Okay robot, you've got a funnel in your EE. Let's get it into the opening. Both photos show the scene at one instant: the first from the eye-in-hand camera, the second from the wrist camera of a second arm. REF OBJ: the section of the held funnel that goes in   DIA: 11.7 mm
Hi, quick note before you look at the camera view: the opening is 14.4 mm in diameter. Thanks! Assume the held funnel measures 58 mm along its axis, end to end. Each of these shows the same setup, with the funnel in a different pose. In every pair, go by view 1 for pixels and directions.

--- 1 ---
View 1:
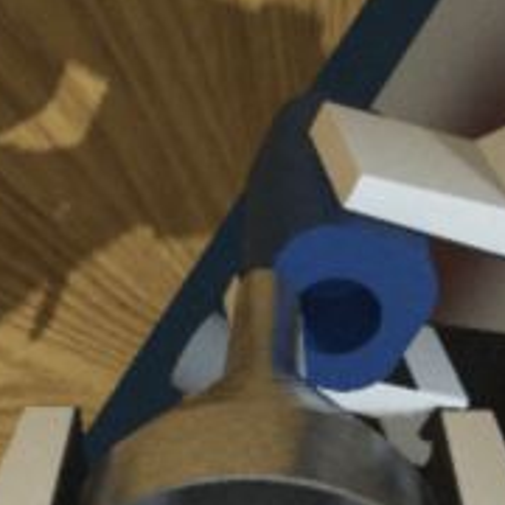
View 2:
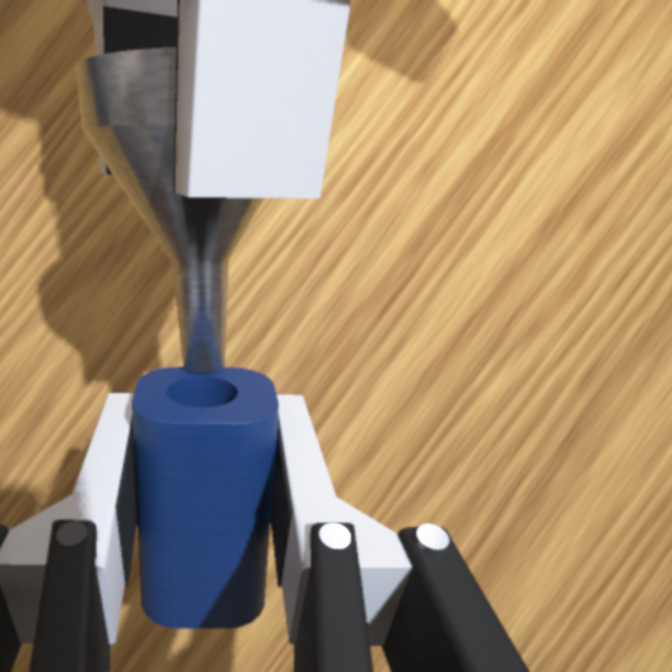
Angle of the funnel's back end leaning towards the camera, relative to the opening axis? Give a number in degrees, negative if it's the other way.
-1.9
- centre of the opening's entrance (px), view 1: [335, 317]
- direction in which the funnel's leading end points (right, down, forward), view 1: [0.03, -0.63, 0.78]
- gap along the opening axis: 1 mm

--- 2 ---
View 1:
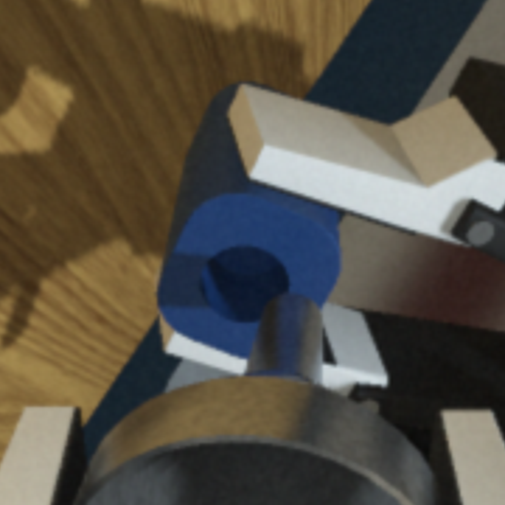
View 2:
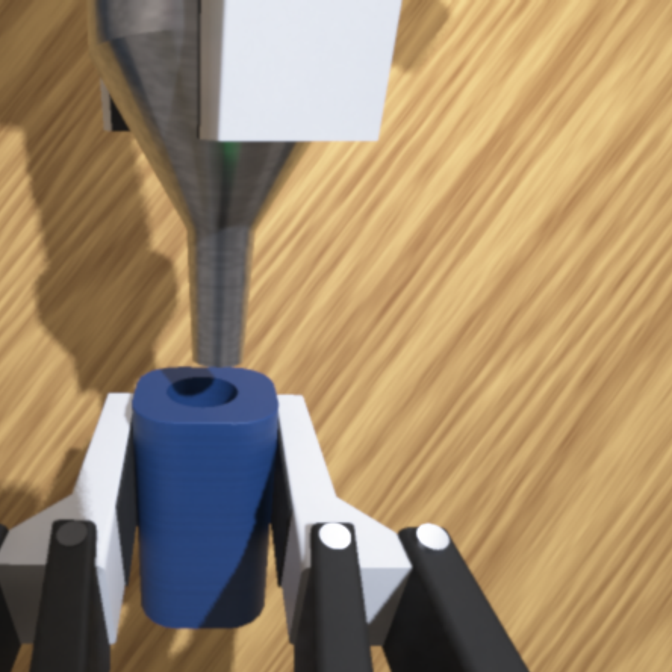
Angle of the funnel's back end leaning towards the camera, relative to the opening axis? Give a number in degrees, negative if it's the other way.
2.2
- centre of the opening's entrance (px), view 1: [244, 285]
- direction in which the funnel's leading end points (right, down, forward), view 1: [0.10, -0.53, 0.84]
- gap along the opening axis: 10 mm

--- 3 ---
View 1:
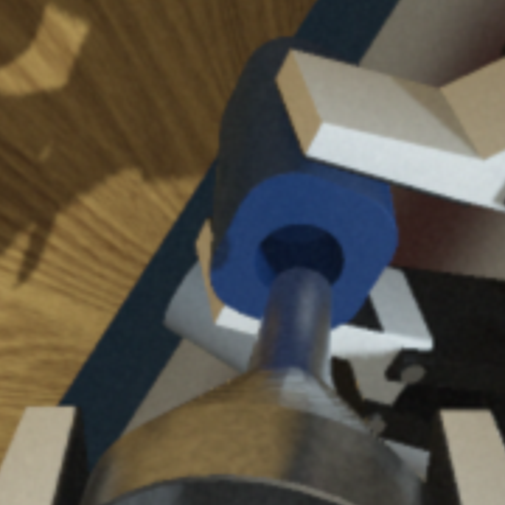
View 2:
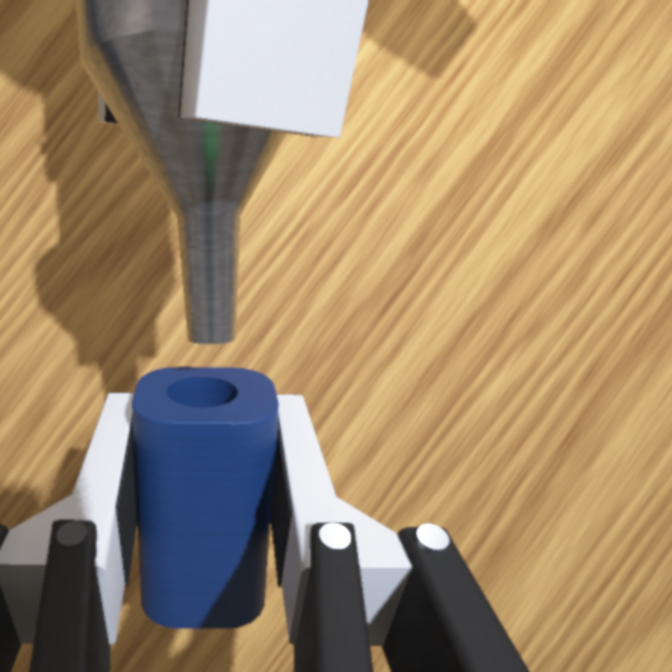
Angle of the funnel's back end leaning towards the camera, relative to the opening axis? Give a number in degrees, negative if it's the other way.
1.2
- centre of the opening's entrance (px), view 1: [299, 262]
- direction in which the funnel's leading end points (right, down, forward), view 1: [0.12, -0.63, 0.76]
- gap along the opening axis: 11 mm

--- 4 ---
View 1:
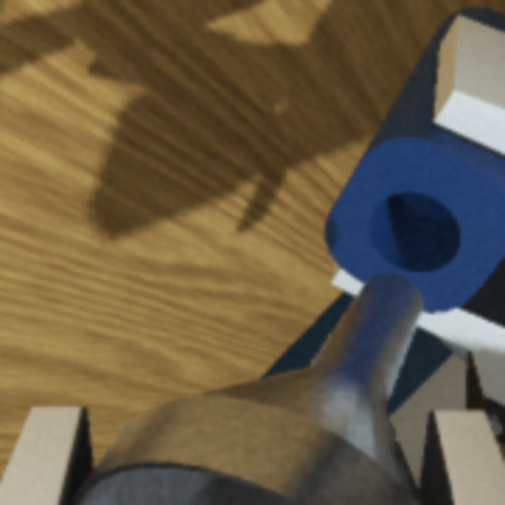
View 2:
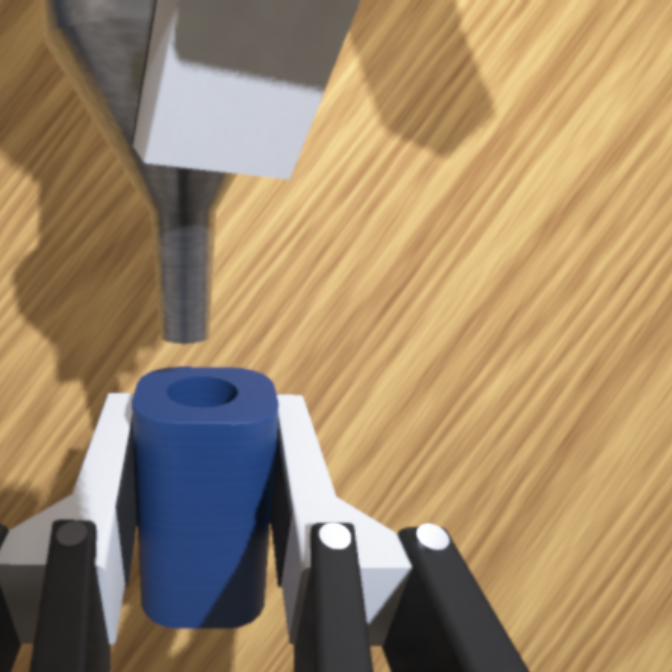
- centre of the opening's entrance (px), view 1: [413, 233]
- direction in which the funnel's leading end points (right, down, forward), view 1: [0.38, -0.61, 0.69]
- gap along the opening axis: 12 mm
